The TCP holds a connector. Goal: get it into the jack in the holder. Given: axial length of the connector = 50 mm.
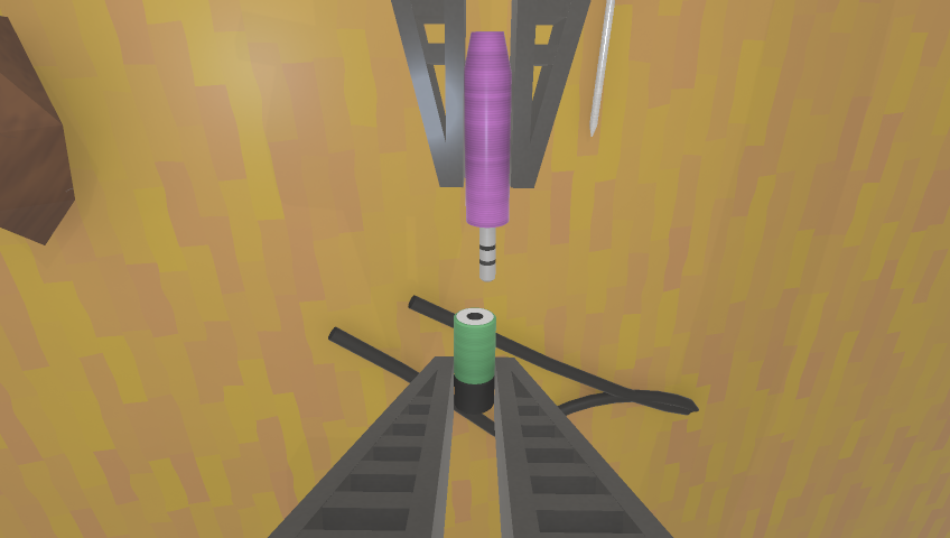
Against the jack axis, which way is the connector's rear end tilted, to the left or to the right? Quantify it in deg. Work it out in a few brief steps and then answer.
Leading end at [487, 279]
30 mm back along its center line: [487, 143]
If it were straight, that would be at [490, 141]
The difference has a component of 3.0 px to the left
At about 5.05 px/mm, that's 3.0 / 5.05 = 0.6 mm
Its rear end leans asin(0.6 / 30) = 1° that way, so its leading end points to the right
Answer: 1° left

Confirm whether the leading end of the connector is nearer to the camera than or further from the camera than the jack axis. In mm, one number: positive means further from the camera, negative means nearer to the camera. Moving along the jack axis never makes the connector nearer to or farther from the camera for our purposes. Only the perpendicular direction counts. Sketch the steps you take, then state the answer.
Leading end at [487, 279], jack at [474, 316]
Gap along the axis ≈ 9.2 mm
Pushed straight in, it lands at [486, 316]
Its miss has a component of 0.2 px further from the camera
Scale that way ≈ 2.0 px/mm
Offset = 0.2 / 2.0 = 0.1 mm
Answer: 0.1

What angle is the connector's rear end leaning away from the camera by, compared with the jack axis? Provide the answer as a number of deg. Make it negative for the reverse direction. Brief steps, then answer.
If it were straight, the connector would be seen about 67° from end-on
It's seen about 63° from end-on
Its rear end leans 67 - 63 = 4° nearer to the camera, so its leading end points further from the camera
Answer: -4

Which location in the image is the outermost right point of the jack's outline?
[483, 316]

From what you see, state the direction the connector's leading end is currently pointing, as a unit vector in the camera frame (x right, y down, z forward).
[0.01, 0.90, 0.44]

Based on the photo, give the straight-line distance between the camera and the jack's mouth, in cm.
11.6 cm
